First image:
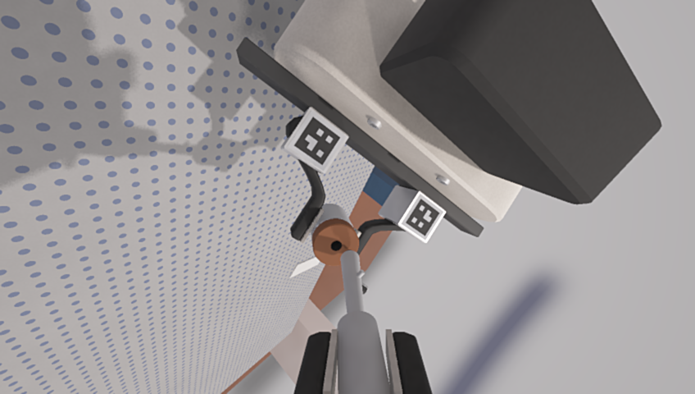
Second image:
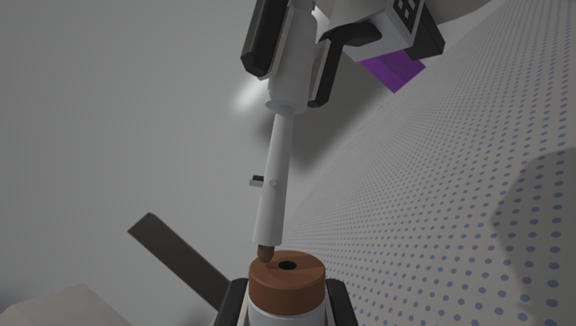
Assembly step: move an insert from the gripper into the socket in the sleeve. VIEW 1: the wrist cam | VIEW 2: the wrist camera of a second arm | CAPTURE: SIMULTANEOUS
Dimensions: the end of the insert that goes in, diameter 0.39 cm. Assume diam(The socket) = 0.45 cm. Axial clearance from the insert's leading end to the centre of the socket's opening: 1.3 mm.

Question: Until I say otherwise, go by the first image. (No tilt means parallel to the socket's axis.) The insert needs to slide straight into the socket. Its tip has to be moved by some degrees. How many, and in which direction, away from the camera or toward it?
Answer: 3 degrees, toward the camera.
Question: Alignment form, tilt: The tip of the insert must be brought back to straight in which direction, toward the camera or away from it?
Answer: The tip must be brought back 3° toward the camera.
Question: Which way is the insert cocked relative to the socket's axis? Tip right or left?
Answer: Right
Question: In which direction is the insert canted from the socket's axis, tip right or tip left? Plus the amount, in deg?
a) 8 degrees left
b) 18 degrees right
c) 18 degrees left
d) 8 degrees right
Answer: d
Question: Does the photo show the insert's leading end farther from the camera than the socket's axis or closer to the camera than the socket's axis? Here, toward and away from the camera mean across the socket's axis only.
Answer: Farther
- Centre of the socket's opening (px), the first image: x=336, y=245
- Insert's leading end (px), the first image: x=349, y=252
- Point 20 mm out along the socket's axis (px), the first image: x=346, y=277
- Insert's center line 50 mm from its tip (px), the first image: x=363, y=380
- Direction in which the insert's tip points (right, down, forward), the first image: [-0.05, -0.31, 0.95]
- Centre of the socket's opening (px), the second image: x=287, y=265
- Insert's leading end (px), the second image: x=264, y=260
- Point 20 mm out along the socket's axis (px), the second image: x=288, y=180
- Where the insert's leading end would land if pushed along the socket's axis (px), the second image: x=264, y=266
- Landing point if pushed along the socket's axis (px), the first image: x=348, y=250
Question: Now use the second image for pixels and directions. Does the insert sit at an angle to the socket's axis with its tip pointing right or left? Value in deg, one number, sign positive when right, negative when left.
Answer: -7
